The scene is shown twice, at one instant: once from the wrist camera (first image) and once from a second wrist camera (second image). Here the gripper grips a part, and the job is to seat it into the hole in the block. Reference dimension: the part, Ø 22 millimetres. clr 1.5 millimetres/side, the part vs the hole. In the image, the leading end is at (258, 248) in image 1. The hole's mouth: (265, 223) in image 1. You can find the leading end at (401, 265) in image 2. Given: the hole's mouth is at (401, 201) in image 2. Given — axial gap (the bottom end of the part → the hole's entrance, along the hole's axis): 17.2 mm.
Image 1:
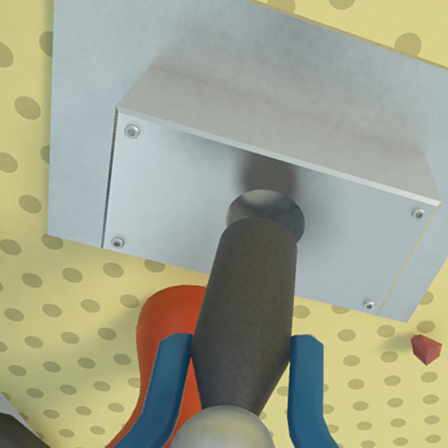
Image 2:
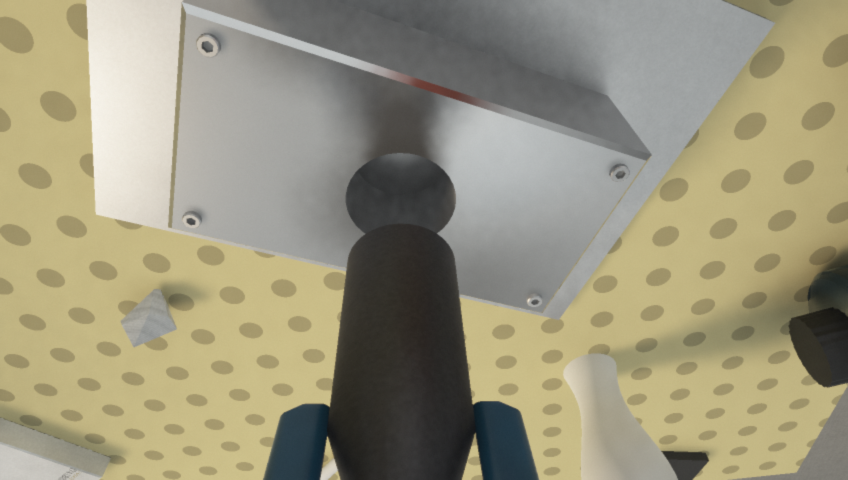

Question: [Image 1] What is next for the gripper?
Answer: Shift the part 3.8 mm further from the camera. Then slide it straight in.
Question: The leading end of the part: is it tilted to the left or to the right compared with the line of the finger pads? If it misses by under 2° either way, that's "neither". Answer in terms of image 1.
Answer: neither
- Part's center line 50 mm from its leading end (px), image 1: (232, 403)
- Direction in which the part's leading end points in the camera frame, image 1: [0.01, -0.58, 0.82]
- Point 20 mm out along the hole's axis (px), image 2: (401, 259)
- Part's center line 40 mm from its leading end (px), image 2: (401, 447)
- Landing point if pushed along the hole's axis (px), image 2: (401, 215)
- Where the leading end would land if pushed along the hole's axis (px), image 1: (264, 213)
